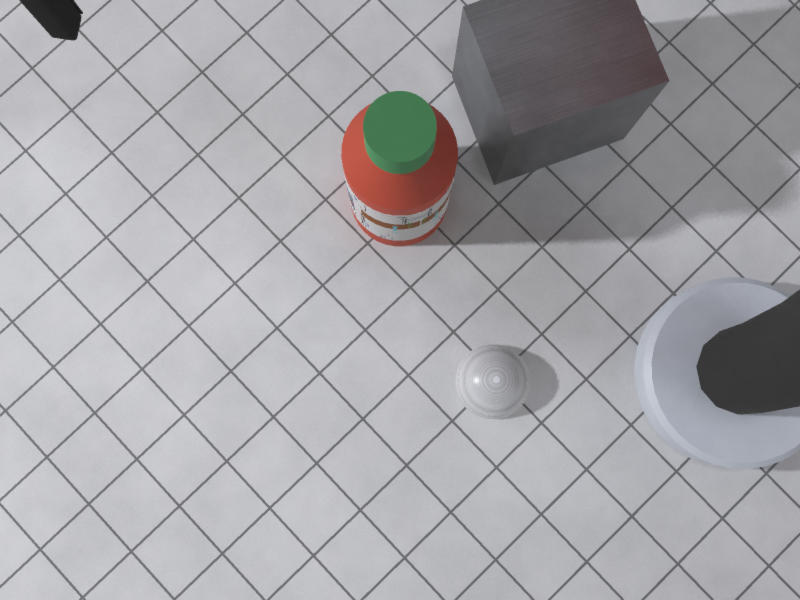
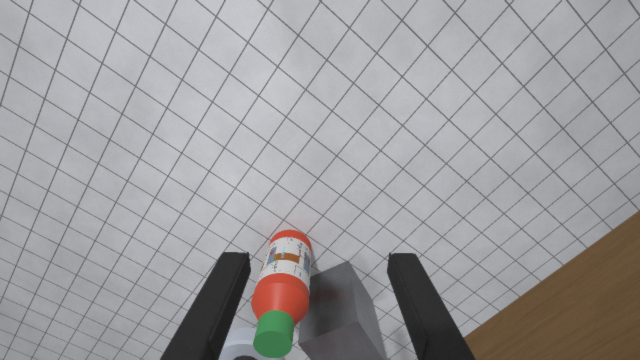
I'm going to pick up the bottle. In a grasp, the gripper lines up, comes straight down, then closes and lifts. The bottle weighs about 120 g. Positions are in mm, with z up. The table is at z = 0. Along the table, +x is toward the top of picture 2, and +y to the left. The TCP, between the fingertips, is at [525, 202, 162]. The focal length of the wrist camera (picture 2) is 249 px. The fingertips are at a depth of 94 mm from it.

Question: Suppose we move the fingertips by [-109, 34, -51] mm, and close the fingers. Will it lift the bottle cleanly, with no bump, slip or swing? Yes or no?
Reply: Yes

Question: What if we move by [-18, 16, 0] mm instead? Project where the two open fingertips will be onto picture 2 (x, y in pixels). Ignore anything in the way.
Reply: [215, 298] and [344, 298]

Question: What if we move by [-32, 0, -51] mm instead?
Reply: [277, 250] and [361, 250]

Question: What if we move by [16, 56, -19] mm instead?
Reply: [127, 200] and [249, 200]

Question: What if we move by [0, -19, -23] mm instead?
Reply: [304, 228] and [416, 229]

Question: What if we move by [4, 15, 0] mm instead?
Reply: [208, 251] and [348, 252]

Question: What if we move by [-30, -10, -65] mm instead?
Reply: [296, 233] and [374, 234]

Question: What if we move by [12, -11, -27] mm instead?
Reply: [287, 201] and [400, 202]

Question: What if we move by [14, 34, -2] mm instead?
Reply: [156, 226] and [298, 227]
